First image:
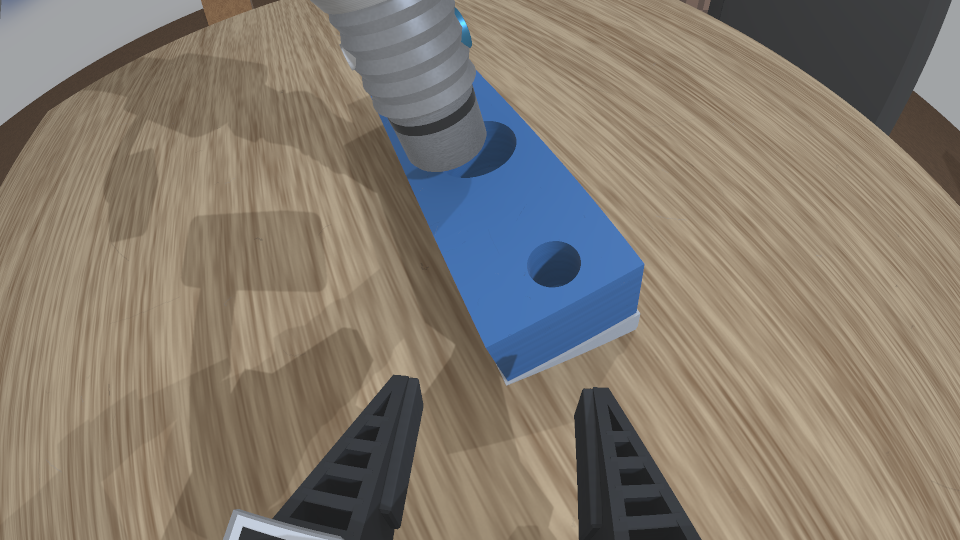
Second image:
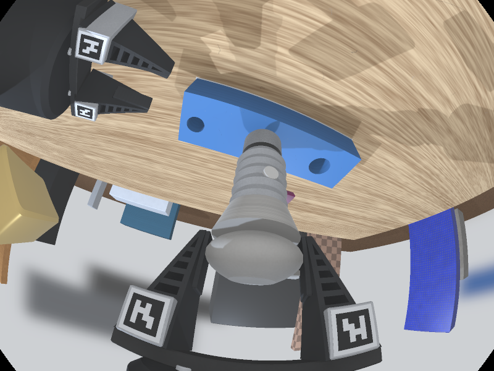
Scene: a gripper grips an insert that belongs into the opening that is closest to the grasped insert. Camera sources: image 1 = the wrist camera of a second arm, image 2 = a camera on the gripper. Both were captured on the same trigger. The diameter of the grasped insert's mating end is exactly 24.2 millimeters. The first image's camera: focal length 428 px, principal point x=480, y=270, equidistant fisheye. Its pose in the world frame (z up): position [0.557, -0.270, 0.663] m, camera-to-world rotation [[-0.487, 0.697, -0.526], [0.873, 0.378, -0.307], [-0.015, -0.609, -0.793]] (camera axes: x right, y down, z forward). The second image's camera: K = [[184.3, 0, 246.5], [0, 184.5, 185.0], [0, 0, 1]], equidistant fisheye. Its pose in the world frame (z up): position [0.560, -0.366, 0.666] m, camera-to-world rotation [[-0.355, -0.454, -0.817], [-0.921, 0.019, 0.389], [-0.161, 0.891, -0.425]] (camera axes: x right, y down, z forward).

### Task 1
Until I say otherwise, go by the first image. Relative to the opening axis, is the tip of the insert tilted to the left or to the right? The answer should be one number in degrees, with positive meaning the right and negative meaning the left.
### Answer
0
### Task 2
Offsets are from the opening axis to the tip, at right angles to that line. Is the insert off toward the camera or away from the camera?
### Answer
toward the camera
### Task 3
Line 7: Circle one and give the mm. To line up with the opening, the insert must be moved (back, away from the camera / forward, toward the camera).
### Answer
Back, away from the camera, 4 mm
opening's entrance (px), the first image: x=475, y=147
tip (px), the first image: x=447, y=143
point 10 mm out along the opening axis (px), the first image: x=466, y=123
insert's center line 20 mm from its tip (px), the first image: x=425, y=90
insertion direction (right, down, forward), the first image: [0.24, 0.51, 0.82]
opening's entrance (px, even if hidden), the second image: x=262, y=145
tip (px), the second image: x=262, y=143
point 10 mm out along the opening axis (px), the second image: x=262, y=154
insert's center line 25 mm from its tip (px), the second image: x=261, y=170
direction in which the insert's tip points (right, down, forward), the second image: [0.10, -0.77, 0.63]
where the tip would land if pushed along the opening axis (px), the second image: x=263, y=135
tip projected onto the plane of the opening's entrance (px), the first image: x=455, y=164
